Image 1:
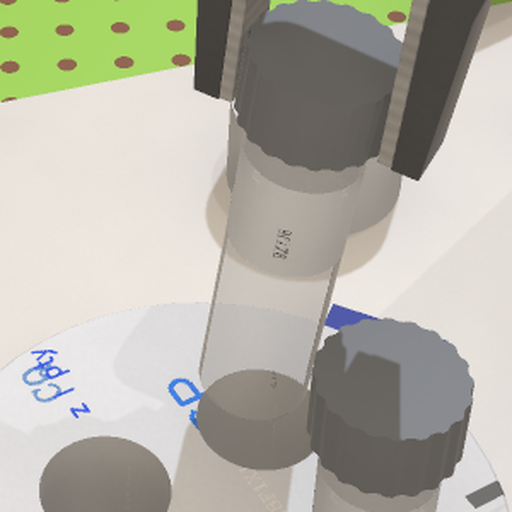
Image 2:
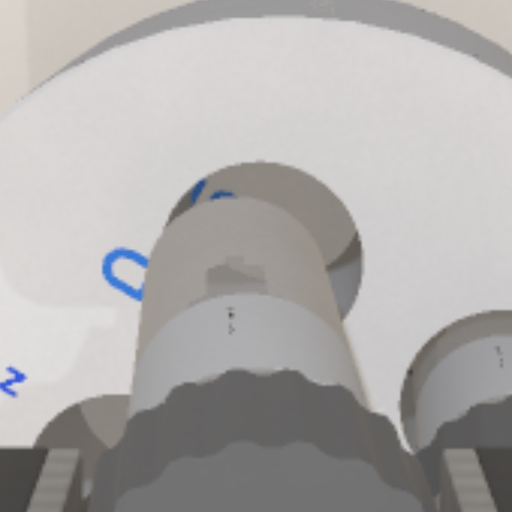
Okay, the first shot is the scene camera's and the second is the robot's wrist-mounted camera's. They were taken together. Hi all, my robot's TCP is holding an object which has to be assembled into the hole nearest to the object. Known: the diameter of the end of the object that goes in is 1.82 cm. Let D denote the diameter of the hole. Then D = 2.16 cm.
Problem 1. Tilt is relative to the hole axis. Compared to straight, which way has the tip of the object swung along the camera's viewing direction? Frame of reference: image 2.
Away from the camera
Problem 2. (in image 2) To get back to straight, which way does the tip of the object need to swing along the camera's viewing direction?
Toward the camera
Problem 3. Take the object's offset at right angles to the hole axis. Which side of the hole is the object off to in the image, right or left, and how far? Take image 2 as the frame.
Left, 1.9 mm
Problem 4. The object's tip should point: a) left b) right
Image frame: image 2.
b
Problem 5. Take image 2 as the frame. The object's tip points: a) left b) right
a
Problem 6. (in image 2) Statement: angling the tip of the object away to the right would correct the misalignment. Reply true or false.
true
